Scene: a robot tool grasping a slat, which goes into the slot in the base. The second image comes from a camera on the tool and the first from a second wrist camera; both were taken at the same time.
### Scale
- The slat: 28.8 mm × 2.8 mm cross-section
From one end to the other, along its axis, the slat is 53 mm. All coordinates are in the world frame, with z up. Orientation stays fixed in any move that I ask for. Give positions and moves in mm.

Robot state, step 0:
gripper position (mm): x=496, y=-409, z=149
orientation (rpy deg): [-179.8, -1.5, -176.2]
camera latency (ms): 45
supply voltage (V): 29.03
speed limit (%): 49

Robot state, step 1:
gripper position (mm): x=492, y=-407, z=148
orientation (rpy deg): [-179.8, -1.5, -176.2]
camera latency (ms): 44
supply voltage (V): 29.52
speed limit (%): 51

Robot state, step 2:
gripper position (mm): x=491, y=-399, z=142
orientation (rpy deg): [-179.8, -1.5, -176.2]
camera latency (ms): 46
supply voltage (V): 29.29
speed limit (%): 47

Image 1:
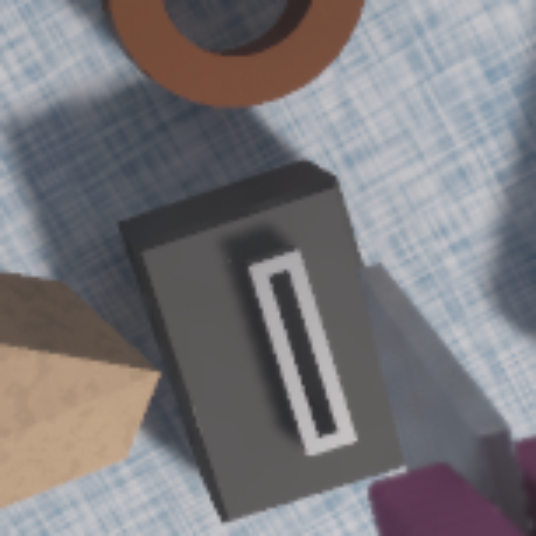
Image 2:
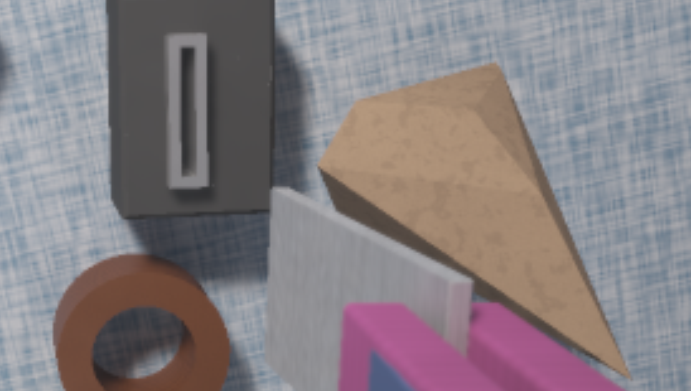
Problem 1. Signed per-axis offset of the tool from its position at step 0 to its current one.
x=-5, y=10, z=-7

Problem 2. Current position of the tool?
x=491, y=-399, z=142
